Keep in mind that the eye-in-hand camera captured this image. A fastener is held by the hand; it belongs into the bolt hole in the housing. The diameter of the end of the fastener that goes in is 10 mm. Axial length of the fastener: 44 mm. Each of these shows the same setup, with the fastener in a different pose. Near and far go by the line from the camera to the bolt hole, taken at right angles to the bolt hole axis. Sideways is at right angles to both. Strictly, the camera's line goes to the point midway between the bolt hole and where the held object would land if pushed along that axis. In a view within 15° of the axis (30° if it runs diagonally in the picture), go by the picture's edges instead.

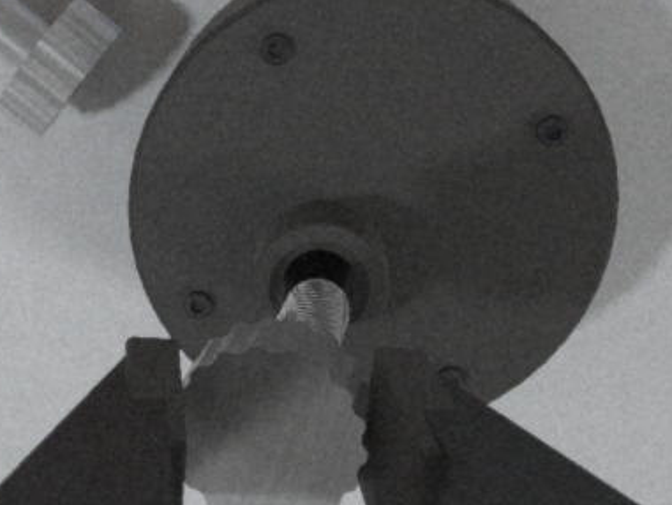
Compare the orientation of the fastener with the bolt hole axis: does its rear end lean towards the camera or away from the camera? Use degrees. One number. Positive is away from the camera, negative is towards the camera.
-1
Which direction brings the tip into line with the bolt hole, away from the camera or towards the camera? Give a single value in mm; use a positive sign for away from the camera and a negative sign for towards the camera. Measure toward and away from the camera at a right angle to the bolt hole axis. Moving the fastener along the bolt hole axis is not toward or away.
-1.7
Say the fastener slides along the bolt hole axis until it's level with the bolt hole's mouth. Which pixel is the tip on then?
(318, 299)
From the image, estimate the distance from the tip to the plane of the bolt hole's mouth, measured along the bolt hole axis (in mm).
3.8

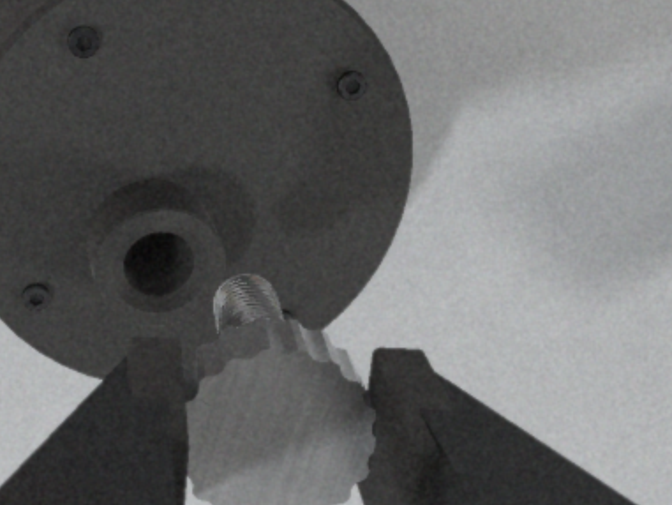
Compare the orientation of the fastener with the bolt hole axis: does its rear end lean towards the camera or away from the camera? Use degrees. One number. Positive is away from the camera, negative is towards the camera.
-10
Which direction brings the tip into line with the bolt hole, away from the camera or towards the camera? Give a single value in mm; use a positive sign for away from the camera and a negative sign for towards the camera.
-4.9
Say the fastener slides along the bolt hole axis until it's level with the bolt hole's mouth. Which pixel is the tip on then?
(229, 269)
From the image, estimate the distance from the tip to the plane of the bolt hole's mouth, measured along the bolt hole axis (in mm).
11.0

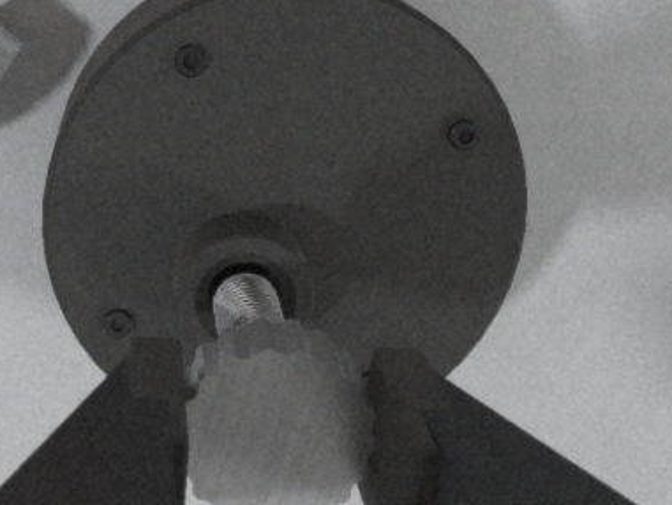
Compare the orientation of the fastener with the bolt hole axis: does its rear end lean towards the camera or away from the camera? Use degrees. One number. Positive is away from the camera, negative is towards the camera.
0
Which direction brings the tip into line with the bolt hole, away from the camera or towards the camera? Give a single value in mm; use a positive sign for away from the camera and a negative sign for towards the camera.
0.0
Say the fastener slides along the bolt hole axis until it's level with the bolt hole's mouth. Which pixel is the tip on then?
(245, 301)
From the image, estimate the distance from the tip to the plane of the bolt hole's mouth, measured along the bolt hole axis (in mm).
0.2

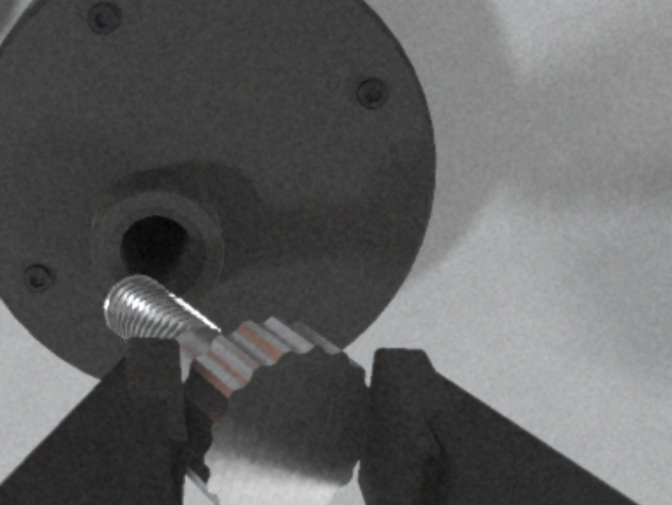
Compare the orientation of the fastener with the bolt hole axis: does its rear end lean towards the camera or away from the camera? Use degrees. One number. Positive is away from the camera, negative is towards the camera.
2
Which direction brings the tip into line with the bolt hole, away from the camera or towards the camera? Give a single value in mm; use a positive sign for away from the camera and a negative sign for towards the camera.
-4.1
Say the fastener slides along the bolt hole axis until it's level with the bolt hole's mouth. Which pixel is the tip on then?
(133, 279)
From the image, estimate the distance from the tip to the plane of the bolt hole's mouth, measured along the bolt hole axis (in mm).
10.7

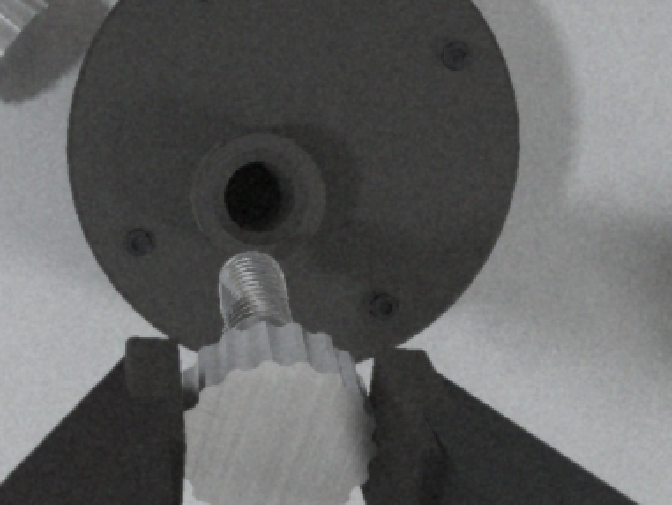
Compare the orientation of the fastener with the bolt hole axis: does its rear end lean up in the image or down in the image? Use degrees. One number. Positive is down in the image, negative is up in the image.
21
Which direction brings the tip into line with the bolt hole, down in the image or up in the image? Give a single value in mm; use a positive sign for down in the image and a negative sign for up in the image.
-11.7
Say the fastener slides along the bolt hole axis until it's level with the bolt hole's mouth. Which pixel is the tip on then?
(242, 270)
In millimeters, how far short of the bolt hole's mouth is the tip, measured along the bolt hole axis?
Unclear when looking along the axis: about 3 to 23 mm. A side view would settle it.

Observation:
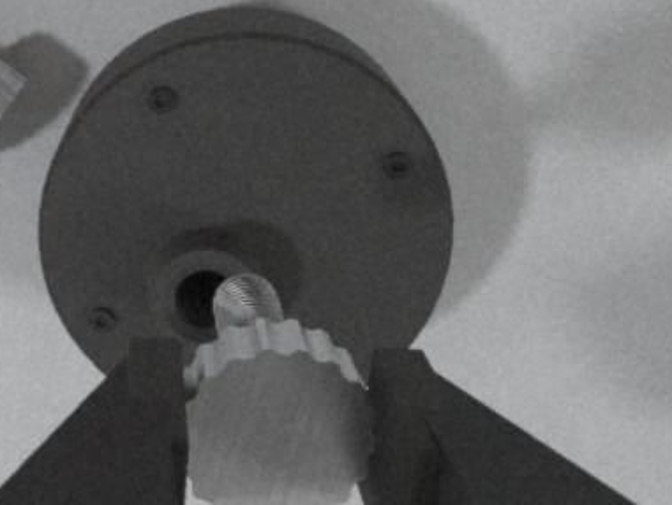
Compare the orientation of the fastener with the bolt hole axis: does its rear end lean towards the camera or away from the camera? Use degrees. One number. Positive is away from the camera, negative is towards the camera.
0
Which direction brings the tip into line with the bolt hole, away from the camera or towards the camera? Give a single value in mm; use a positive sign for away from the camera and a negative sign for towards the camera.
12.4
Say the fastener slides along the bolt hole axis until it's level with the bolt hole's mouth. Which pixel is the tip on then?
(240, 237)
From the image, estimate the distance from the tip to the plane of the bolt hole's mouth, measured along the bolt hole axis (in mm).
30.1
